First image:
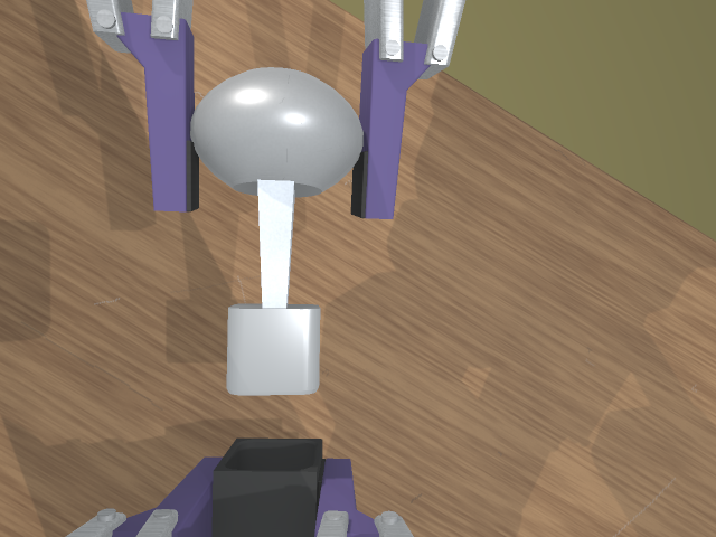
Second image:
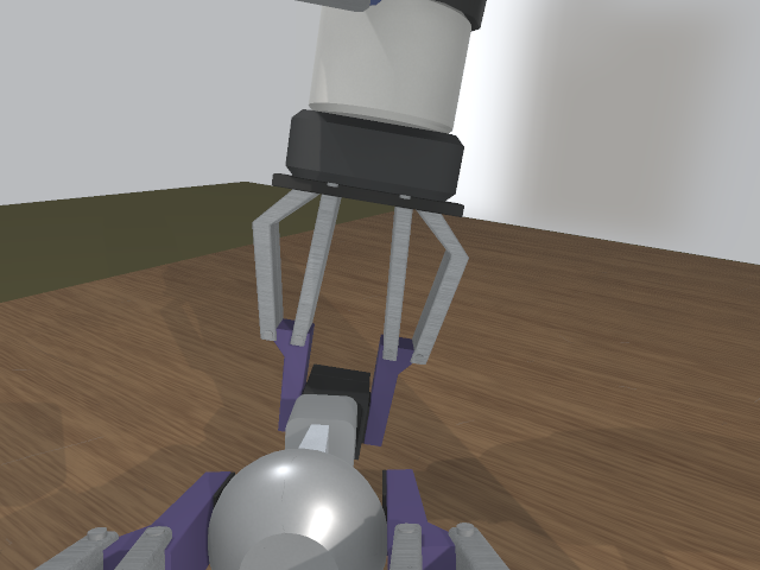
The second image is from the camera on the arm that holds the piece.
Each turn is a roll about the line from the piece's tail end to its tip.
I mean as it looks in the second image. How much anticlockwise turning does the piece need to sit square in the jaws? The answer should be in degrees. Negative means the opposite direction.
4

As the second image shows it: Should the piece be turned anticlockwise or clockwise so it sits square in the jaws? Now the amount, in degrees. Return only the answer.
4° anticlockwise

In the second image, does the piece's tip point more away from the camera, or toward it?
Away

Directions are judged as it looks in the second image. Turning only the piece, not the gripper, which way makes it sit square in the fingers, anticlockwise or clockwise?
Anticlockwise
